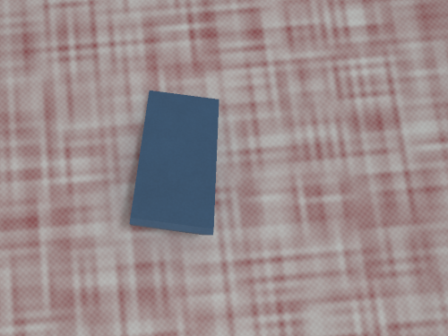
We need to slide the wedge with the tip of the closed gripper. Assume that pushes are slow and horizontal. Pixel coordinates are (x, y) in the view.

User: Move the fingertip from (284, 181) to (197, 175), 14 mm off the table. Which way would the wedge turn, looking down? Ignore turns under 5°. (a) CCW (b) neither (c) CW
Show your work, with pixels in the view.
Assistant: In the view, it goes mostly left.
The center of mass is at (174, 177).
The push's line passes through the center of mass.
Pushing left, through the center of mass, slides it with almost no turn.
Answer: b
